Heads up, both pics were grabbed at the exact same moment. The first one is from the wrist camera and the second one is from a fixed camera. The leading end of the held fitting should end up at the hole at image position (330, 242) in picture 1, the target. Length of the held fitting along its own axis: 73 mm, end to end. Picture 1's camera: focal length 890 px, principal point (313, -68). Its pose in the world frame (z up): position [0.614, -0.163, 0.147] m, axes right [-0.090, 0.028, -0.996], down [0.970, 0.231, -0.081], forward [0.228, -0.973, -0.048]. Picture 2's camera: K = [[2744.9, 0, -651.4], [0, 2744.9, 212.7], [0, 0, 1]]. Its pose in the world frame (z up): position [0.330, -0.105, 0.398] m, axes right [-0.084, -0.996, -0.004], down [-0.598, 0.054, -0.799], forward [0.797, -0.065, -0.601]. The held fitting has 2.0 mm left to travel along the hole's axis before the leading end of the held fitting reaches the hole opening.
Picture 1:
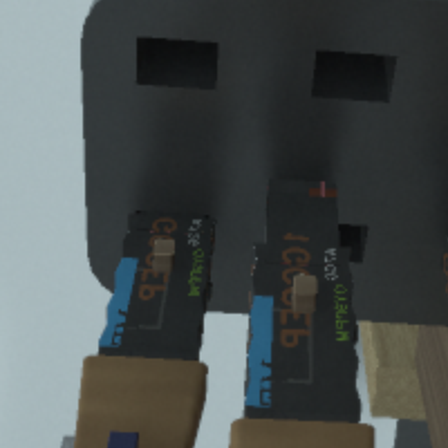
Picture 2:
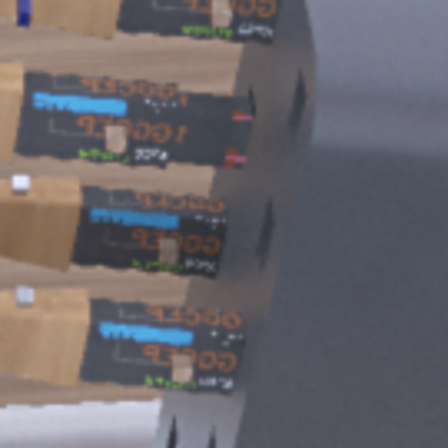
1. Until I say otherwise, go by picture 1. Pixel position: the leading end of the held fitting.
(300, 196)

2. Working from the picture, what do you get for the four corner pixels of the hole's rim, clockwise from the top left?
(296, 220), (368, 225), (362, 263), (292, 258)

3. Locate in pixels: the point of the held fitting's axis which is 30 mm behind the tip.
(300, 388)

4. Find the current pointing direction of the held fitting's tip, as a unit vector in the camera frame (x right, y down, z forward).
[-0.01, -0.48, 0.88]

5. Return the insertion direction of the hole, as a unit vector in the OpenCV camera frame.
[0.00, -0.46, 0.89]

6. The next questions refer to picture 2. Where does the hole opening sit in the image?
(247, 124)

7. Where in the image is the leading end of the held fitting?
(246, 133)

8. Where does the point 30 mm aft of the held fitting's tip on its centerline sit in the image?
(58, 116)

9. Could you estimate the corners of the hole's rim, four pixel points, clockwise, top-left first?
(251, 83), (255, 110), (242, 164), (238, 137)

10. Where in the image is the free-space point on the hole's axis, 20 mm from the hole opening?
(124, 113)

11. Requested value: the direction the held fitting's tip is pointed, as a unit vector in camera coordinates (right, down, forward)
[0.98, 0.10, -0.15]

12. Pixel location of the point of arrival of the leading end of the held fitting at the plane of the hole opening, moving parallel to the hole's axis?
(259, 134)

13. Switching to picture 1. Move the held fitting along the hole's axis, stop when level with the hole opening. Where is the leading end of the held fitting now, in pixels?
(300, 186)

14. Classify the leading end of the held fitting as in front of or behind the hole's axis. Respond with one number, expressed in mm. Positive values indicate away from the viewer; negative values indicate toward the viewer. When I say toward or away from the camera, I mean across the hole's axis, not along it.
-11.3

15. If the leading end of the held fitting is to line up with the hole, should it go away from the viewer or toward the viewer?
away

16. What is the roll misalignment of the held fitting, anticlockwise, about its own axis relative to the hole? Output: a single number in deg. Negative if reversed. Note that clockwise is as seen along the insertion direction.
0

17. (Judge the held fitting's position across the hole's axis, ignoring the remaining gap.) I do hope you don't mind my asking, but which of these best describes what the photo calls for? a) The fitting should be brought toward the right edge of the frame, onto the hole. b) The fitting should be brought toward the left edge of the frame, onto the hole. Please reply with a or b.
a

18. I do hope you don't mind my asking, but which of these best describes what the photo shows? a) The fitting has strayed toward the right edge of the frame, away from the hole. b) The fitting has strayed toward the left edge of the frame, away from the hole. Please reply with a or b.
b

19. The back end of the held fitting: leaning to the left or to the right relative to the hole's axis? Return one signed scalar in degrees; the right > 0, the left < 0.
1
